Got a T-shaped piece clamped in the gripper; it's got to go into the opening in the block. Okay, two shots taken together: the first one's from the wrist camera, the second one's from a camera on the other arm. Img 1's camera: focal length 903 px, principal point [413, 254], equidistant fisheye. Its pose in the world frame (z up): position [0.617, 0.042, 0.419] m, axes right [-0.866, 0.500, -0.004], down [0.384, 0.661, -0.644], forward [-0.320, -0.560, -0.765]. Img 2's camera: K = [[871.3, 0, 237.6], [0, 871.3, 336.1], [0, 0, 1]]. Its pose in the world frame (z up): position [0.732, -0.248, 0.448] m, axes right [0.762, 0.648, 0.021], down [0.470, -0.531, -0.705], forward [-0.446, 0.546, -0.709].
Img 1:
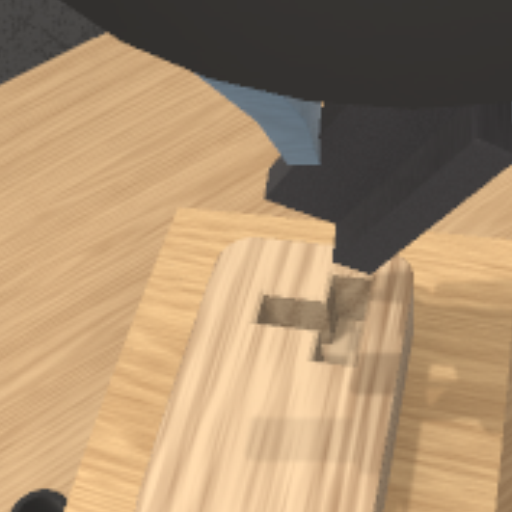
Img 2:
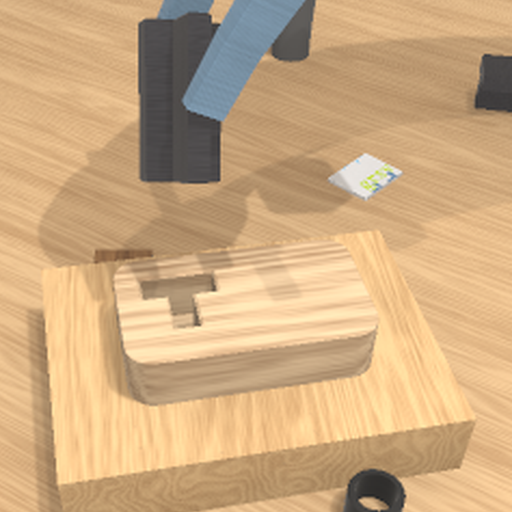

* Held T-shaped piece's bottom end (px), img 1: [320, 205]
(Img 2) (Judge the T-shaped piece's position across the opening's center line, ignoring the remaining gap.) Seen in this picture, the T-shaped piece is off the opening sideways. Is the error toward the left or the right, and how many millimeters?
Toward the right, 3.0 mm
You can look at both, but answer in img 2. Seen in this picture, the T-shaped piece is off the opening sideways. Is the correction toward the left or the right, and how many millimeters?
Toward the left, 3.0 mm
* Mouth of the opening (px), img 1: [310, 312]
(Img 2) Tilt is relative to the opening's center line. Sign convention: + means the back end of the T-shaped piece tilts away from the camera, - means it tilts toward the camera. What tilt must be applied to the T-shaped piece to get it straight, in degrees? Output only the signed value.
-33.8
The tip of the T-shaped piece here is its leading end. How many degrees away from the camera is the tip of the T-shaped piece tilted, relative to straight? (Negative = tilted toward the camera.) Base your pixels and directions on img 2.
-33.8°
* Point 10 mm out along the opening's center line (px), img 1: [306, 287]
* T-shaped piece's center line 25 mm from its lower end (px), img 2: [187, 102]
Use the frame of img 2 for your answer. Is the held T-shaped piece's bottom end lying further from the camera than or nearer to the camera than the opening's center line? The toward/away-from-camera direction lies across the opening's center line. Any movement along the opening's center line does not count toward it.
Further
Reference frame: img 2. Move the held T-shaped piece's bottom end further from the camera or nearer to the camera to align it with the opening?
Nearer
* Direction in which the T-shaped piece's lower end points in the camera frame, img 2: [-0.01, 0.98, 0.20]
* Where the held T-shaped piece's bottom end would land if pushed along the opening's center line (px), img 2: [189, 284]
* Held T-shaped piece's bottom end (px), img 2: [187, 182]
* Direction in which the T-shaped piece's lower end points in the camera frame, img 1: [-0.52, 0.40, 0.75]
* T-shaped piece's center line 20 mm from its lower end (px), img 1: [367, 158]
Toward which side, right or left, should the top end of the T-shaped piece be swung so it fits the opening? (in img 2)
left
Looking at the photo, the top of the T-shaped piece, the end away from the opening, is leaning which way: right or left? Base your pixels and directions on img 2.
right
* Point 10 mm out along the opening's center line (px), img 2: [181, 278]
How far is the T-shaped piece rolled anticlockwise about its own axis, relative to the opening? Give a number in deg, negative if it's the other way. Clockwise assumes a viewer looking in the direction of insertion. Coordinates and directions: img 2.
7.8
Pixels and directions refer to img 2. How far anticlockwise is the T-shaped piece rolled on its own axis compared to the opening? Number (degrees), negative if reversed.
7.8
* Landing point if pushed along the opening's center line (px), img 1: [335, 329]
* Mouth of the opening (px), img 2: [181, 299]
